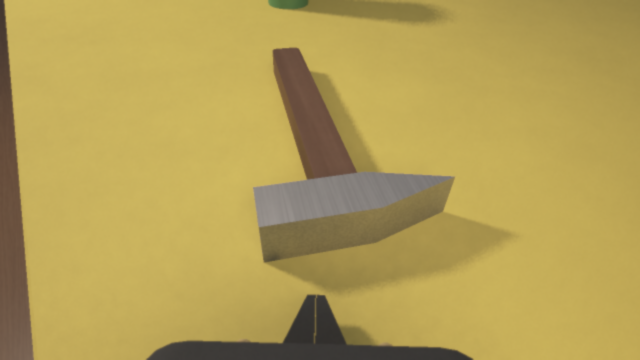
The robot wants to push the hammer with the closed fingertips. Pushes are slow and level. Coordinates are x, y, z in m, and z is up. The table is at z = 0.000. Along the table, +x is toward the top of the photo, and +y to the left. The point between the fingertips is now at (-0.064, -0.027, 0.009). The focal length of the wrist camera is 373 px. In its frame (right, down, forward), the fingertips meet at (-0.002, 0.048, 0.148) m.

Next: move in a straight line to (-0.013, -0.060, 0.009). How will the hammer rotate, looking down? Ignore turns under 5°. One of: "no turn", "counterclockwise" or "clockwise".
counterclockwise

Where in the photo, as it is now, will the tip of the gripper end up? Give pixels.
(383, 209)

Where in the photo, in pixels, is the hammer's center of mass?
(334, 198)

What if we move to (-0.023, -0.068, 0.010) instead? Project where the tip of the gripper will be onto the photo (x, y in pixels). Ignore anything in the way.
(401, 222)

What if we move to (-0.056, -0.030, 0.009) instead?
(322, 283)

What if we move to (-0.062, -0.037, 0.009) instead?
(342, 297)

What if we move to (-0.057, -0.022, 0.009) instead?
(303, 286)

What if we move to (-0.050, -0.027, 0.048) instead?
(317, 206)

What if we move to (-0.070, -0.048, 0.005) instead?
(369, 320)
